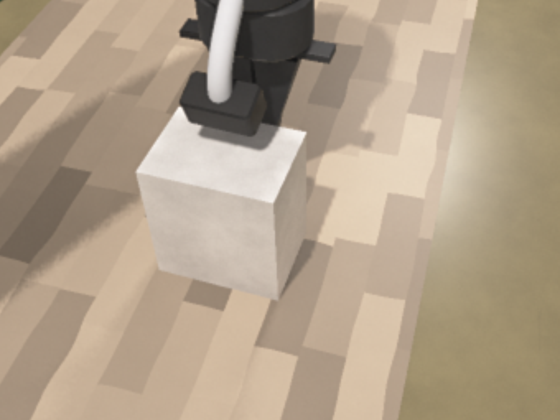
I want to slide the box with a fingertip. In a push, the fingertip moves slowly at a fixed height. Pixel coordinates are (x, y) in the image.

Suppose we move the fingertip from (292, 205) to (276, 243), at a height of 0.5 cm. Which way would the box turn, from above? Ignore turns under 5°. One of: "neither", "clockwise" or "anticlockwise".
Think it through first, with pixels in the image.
In the image, it goes mostly down.
The center of mass is at (229, 204). Projected to the push's height, it's at (233, 246).
The push's line passes right of the center of mass.
Pushing down, right of the center of mass, turns it clockwise.
Answer: clockwise
